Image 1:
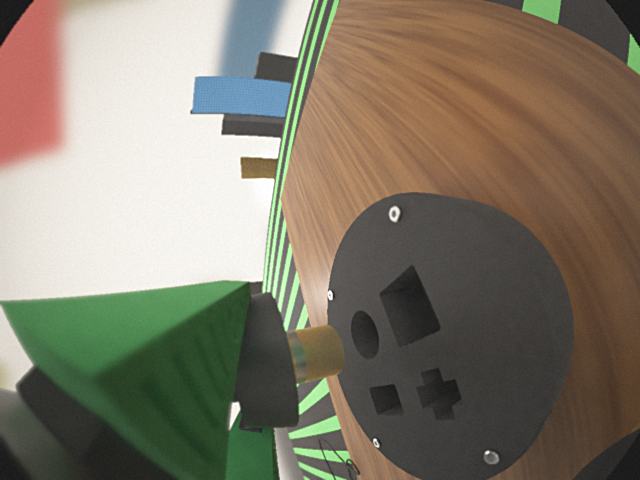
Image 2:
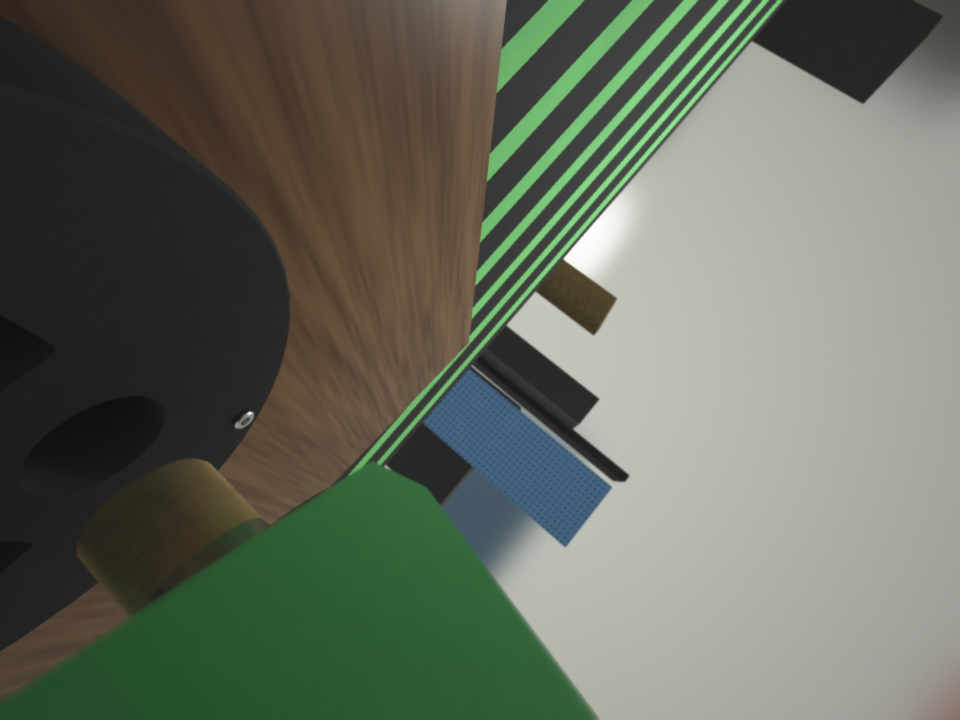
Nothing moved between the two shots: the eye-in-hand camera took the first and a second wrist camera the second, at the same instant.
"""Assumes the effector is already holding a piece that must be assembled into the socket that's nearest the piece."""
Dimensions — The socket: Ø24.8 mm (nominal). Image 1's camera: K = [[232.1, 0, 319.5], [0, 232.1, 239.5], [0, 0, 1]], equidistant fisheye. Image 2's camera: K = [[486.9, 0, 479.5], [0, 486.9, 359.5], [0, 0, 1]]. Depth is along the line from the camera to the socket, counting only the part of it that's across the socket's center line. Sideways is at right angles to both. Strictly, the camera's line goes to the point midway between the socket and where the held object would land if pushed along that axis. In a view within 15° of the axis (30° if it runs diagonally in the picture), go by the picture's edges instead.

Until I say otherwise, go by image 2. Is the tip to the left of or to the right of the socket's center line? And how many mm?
left, 0.8 mm
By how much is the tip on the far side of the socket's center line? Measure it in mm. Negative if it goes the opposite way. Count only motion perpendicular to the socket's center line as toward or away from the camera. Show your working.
Image 2: tip at (148, 505), socket at (99, 445)
Image 1: tip at (332, 349), socket at (363, 335)
Let g be the gap along the axis, d the offset away from image 2's camera, and s the offset to the right in image 2
s ≈ -0.8 mm
In image 2 it looks 13.3 mm out along the axis: 0.85 g + 0.53 d = 13.3
In image 1 it looks 2.8 mm across the axis (down is positive): -0.99 d - 0.13 s = 2.8
Solving: g = 17.3 mm, d = -2.7 mm
Final answer: -2.7
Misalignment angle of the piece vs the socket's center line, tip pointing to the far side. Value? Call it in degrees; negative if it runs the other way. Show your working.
Tip at (148, 505)
10 mm back along its center line: (183, 544)
If it were straight, that would be at (183, 544)
The difference has a component of 0.2 px to the far side
At about 1.97 px/mm, that's 0.2 / 1.97 = 0.1 mm
Its back end leans asin(0.1 / 10) = 1° that way, so its tip points to the near side
Final answer: -1
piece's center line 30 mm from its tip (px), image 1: (265, 361)
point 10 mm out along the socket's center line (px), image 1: (345, 340)
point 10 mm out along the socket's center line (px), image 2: (132, 480)
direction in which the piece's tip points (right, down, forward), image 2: [-0.75, -0.63, 0.20]
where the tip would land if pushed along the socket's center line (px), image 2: (90, 442)
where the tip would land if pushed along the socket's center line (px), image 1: (365, 340)
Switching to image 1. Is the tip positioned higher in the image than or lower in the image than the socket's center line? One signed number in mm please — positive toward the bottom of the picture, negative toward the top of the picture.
2.8
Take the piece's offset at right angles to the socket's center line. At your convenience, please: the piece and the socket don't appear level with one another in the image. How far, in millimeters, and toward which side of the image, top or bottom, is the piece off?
Toward the bottom, 2.8 mm
